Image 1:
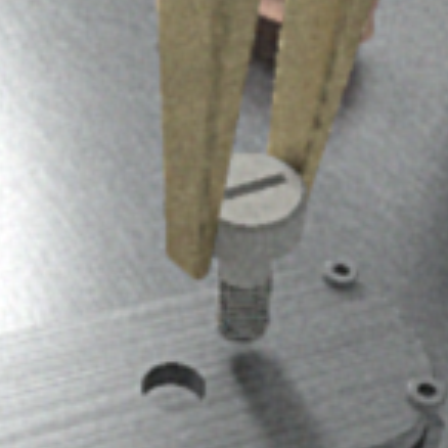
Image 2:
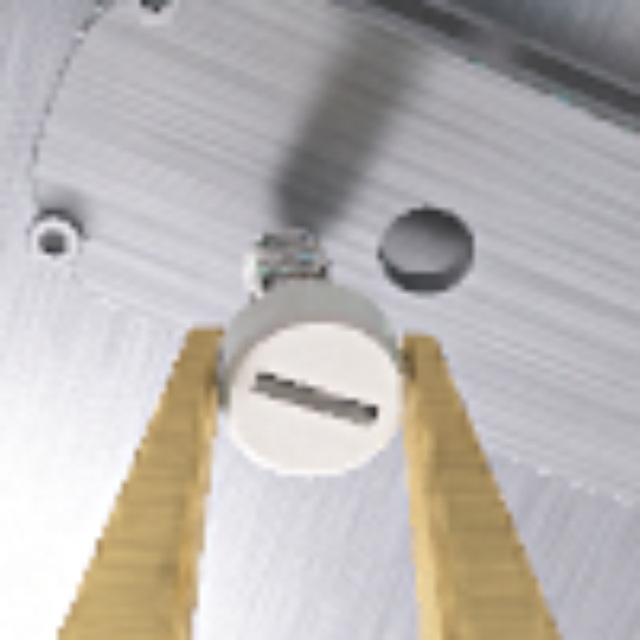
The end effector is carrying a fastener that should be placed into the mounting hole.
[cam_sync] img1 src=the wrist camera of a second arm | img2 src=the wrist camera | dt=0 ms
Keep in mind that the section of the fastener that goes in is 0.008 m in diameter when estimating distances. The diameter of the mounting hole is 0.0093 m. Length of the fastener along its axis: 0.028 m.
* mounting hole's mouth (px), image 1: (173, 386)
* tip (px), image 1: (241, 324)
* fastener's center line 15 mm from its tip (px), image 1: (245, 254)
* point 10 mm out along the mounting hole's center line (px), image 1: (177, 337)
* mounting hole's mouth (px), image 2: (426, 251)
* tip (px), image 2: (285, 264)
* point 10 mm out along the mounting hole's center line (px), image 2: (433, 295)
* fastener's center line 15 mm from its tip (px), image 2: (300, 331)
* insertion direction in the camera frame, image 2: [0.01, -0.39, 0.92]
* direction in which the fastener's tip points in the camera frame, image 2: [-0.09, -0.37, 0.92]
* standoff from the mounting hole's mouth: 3.5 mm
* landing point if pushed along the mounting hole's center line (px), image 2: (286, 249)
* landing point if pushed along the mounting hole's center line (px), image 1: (239, 341)

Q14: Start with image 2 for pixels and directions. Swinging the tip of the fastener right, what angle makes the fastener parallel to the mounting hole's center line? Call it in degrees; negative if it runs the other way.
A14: 6.1

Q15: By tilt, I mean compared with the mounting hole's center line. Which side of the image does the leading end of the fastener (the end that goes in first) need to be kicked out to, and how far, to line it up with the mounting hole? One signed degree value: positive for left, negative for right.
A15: -6.1°

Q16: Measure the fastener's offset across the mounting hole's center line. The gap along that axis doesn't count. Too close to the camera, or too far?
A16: Too close.

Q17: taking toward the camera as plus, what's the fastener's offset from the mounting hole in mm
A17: +1.0 mm

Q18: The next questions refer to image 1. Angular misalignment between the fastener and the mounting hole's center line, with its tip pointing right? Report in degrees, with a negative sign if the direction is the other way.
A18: 3.0
